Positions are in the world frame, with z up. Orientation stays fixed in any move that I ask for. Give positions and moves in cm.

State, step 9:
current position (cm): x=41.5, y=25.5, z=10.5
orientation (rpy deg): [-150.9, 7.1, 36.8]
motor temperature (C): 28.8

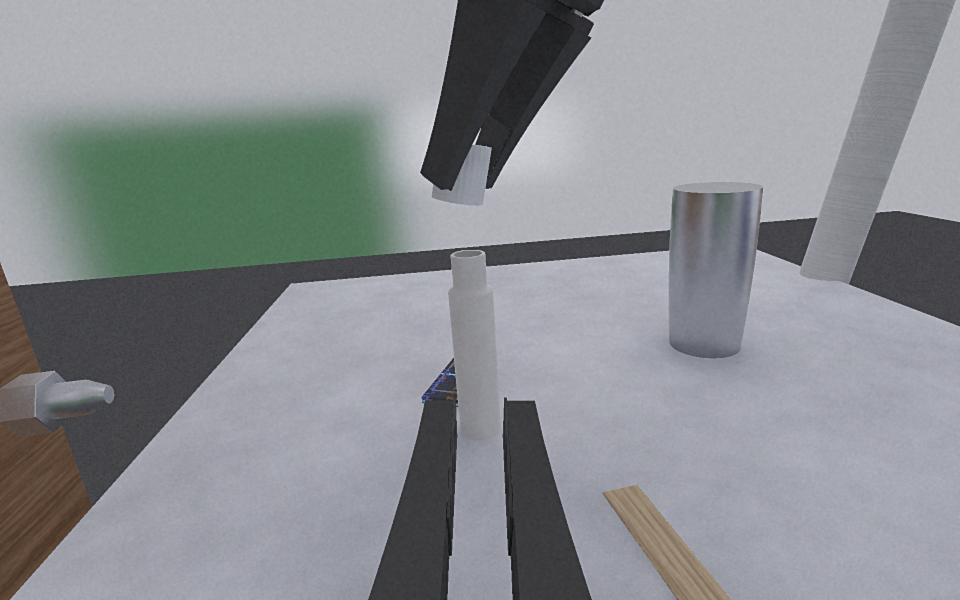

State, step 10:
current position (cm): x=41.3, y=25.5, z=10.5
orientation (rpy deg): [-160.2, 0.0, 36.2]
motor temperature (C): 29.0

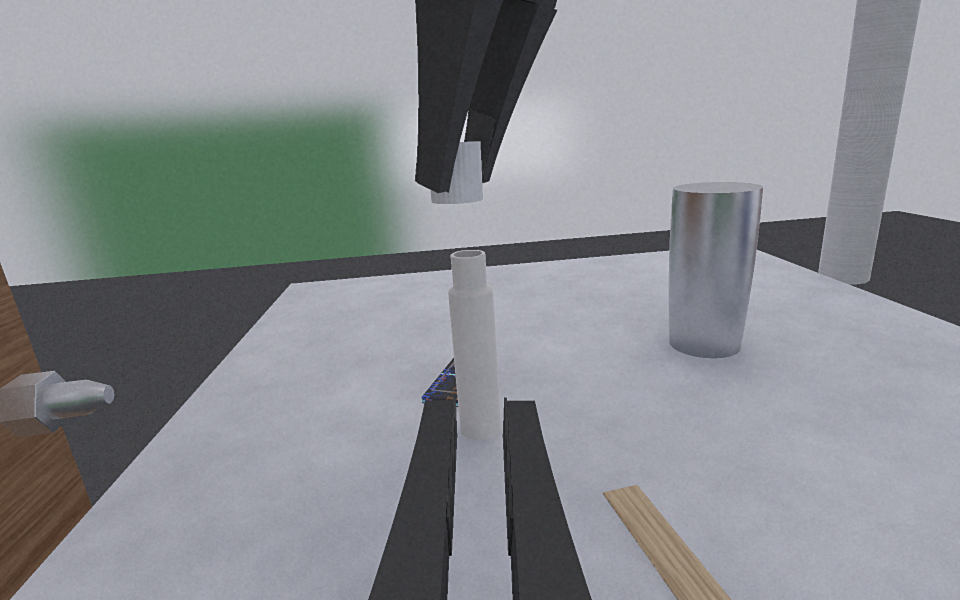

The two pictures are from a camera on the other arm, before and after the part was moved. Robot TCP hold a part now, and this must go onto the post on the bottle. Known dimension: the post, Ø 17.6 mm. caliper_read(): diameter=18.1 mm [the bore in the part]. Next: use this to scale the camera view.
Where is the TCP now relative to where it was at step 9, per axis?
x=-0.2, y=0.0, z=0.0
